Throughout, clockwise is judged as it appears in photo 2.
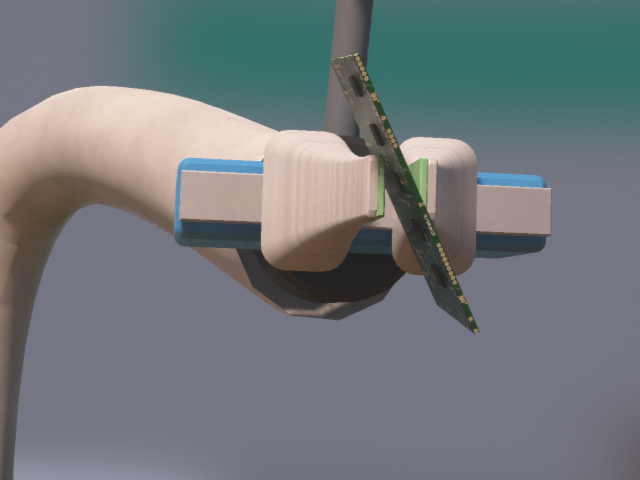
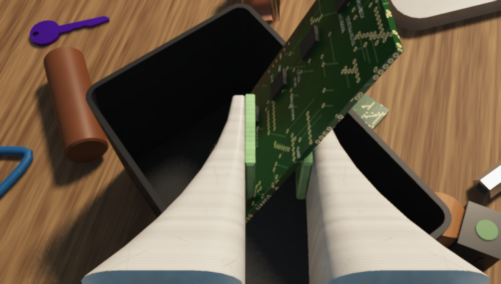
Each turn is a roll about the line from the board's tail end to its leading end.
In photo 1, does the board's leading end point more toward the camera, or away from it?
toward

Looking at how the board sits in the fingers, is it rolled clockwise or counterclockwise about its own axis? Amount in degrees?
clockwise, 28°
